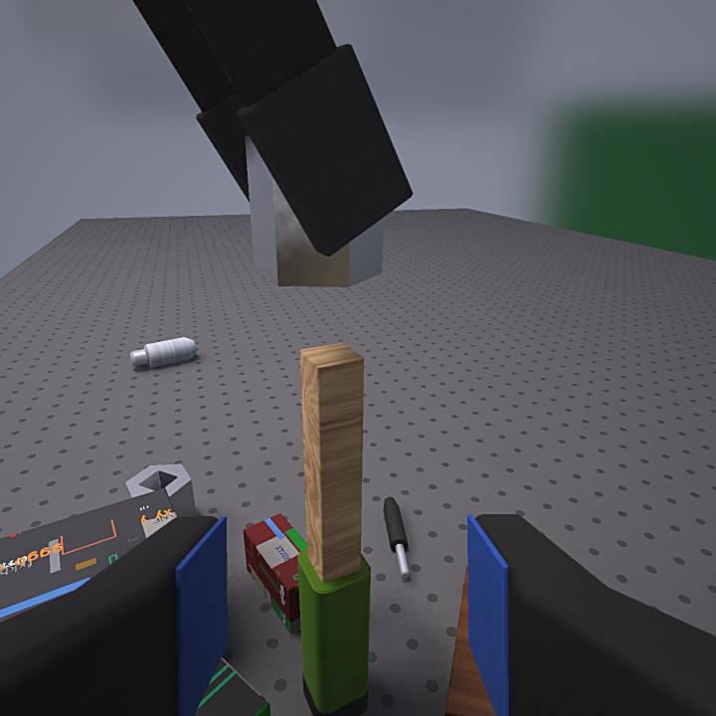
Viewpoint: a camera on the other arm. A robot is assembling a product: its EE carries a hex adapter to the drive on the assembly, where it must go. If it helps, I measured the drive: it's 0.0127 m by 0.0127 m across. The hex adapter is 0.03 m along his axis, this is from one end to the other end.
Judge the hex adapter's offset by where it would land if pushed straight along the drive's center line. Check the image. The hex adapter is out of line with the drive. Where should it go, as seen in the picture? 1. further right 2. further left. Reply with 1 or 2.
1

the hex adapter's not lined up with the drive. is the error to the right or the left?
to the left

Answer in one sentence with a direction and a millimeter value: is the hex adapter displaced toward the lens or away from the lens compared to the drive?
It is displaced 3.7 mm away from the lens.

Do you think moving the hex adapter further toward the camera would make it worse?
No

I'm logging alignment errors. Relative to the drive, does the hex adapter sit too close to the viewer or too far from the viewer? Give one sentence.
It sits too far from the viewer.
